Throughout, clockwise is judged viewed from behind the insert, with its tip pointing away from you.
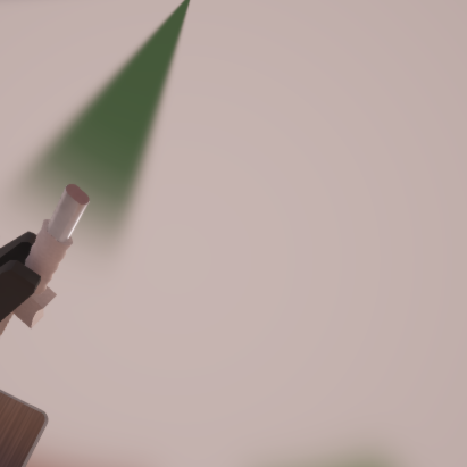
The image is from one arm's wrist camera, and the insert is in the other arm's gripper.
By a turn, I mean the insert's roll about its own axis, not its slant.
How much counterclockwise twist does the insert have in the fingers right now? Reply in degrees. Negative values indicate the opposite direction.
16
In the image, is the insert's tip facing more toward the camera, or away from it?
Toward
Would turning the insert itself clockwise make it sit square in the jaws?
Yes
